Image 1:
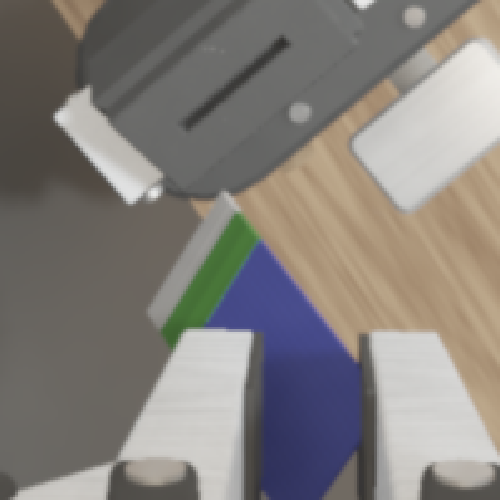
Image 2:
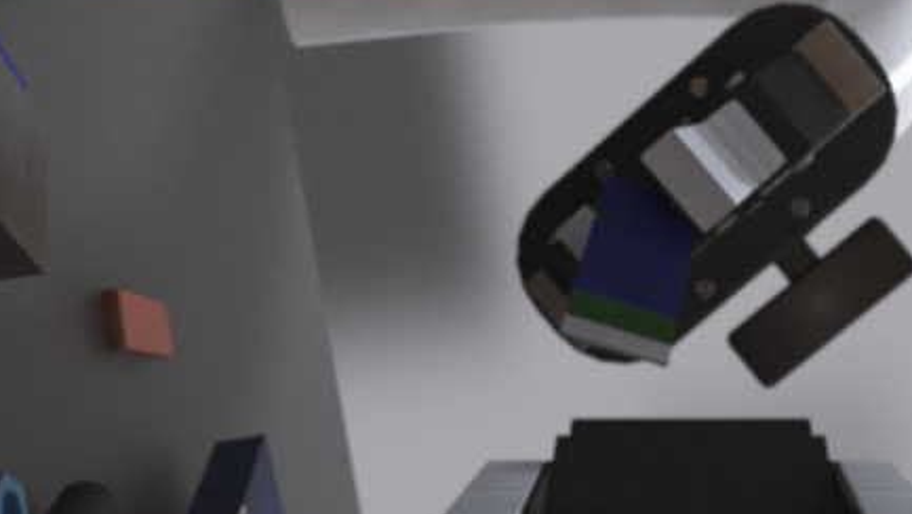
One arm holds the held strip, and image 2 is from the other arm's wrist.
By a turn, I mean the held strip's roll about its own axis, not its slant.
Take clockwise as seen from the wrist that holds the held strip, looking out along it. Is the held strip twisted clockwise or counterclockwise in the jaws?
Clockwise
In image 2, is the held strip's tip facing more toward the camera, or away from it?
Toward
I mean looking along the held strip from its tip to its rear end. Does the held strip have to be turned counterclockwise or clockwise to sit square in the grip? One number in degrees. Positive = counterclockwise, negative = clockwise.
-36
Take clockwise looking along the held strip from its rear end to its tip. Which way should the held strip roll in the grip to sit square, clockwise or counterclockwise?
Counterclockwise
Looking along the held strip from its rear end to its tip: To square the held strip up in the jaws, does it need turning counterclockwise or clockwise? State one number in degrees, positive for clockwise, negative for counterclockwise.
-36
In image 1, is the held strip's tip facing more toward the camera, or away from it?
Away
